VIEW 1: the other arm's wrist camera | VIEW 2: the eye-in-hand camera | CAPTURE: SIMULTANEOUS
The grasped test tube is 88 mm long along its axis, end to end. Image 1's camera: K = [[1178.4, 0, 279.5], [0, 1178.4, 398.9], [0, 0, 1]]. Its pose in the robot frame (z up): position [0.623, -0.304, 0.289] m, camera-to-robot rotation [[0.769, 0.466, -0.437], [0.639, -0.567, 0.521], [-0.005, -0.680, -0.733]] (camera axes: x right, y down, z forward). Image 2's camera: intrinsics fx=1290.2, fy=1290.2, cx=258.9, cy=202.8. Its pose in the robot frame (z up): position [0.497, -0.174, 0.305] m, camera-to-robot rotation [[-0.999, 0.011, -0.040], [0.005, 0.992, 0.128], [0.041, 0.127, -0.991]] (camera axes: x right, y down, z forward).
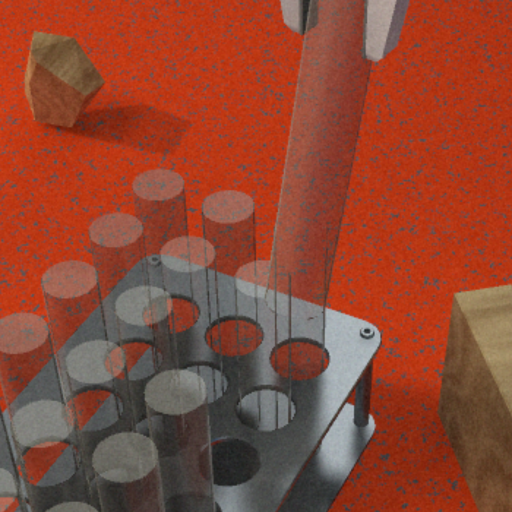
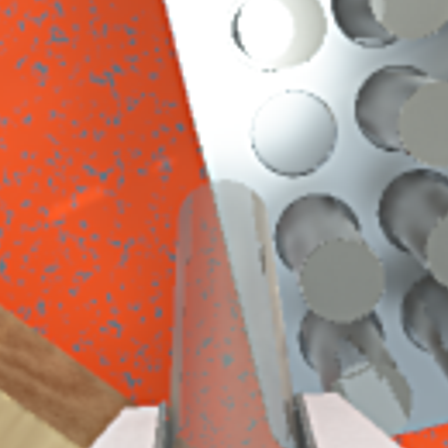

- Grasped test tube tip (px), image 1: (294, 305)
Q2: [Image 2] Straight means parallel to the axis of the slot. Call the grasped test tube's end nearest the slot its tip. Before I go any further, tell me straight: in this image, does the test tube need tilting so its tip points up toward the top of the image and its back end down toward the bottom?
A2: No
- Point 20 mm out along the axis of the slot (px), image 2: (301, 141)
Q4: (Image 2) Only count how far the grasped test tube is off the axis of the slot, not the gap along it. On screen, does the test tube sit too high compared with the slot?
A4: No
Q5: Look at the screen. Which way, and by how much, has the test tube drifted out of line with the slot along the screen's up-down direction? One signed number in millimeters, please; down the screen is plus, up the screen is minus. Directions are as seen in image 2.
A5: +9.4 mm
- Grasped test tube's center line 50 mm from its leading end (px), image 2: (230, 366)
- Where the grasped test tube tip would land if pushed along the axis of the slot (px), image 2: (219, 179)
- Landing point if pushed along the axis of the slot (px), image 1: (293, 467)
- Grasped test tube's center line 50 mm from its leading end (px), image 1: (329, 104)
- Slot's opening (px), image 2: (293, 133)
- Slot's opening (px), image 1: (228, 460)
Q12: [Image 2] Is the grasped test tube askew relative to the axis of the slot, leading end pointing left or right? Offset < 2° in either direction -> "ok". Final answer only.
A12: ok
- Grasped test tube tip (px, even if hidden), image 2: (223, 220)
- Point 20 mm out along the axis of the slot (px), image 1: (225, 411)
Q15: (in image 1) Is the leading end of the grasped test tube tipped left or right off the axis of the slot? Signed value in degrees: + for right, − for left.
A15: -8
